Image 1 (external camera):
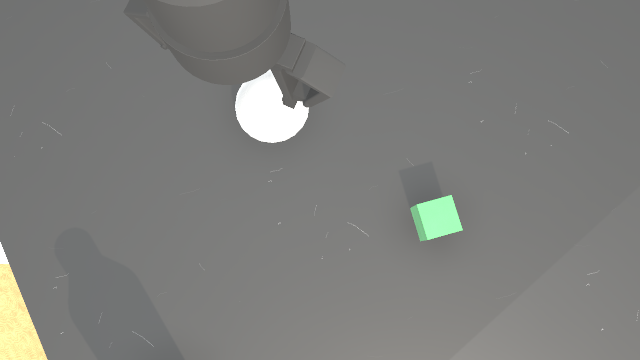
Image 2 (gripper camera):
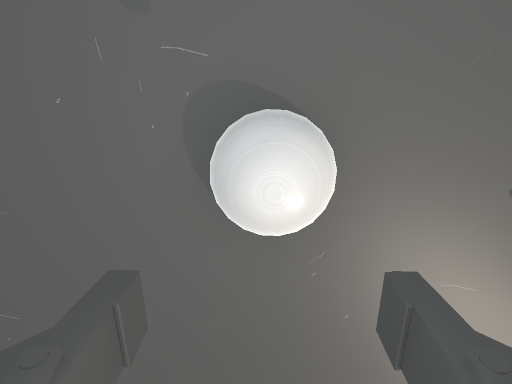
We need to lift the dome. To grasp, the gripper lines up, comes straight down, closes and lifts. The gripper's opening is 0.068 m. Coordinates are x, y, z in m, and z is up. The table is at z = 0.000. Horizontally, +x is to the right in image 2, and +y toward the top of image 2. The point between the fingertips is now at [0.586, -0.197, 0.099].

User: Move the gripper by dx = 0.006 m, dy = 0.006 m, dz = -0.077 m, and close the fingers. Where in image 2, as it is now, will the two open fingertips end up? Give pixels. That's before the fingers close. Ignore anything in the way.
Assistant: [207, 192] and [339, 192]

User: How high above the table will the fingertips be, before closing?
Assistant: 0.022 m

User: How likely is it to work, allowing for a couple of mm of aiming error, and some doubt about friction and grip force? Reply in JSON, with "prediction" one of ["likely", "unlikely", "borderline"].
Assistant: {"prediction": "unlikely"}
